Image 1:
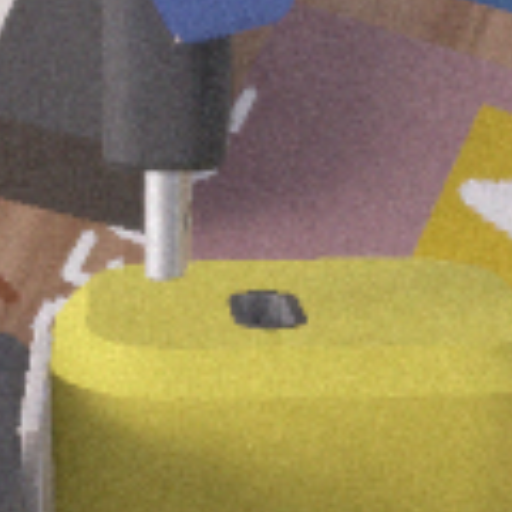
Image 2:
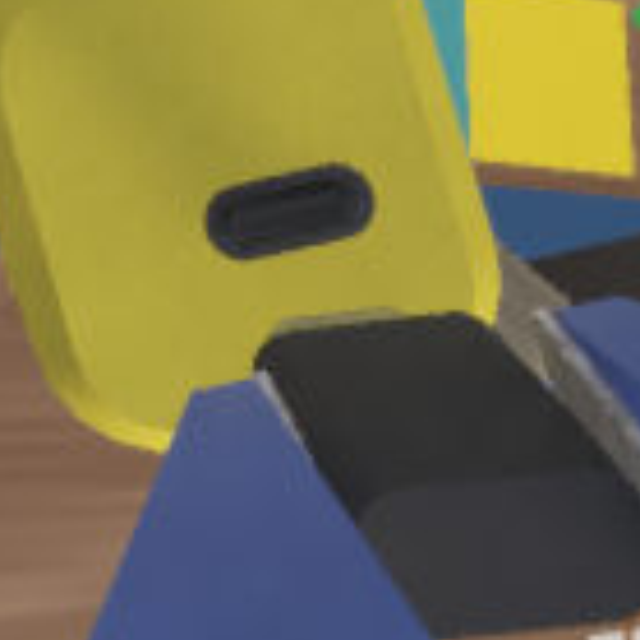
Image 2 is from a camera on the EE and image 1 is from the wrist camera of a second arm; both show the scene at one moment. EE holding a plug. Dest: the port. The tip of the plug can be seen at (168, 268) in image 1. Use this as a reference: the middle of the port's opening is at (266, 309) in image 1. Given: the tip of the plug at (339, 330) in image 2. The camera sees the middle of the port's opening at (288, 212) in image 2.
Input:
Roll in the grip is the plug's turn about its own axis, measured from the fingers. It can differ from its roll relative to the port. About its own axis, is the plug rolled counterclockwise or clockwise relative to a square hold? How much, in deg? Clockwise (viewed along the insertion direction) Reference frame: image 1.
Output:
Clockwise, 6°

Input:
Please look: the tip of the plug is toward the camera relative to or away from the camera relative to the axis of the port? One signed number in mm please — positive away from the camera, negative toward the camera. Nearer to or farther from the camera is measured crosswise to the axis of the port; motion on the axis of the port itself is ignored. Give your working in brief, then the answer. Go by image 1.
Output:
Image 1: leading end at (168, 268), port at (266, 309)
Image 2: leading end at (339, 330), port at (288, 212)
Let g be the gap along the axis, d the offset away from image 1's camera, and s the offset to the right in image 1
s ≈ -6.4 mm
In image 1 it looks 2.6 mm out along the axis: 0.97 g + 0.23 d + 0.01 s = 2.6
In image 2 it looks -2.1 mm across the axis (right is positive): -0.89 d + 0.45 s = -2.1
Solving: g = 3.0 mm, d = -0.9 mm
So: -0.9

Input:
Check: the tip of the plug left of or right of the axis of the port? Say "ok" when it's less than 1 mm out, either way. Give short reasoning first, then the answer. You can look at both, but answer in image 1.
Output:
Leading end at (168, 268), port at (266, 309)
Gap along the axis ≈ 2.9 mm
Pushed straight in, it lands at (168, 312)
Its miss has a component of 98.1 px left
Scale that way ≈ 15.39 px/mm
Offset = 98.1 / 15.39 = 6.4 mm
So: Left

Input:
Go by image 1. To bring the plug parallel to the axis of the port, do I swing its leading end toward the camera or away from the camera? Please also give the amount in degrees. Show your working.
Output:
If it were straight, the plug would be seen about 78° from end-on
It's seen about 78° from end-on
Its back end leans 78 - 78 = 0°
So: 0°

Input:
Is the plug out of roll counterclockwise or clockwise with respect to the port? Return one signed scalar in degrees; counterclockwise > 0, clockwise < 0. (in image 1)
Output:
-6

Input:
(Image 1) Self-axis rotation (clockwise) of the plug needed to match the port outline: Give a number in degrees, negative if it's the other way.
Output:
-6
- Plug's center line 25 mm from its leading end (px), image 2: (501, 549)
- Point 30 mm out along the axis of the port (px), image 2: (471, 439)
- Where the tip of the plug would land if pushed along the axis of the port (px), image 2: (324, 311)
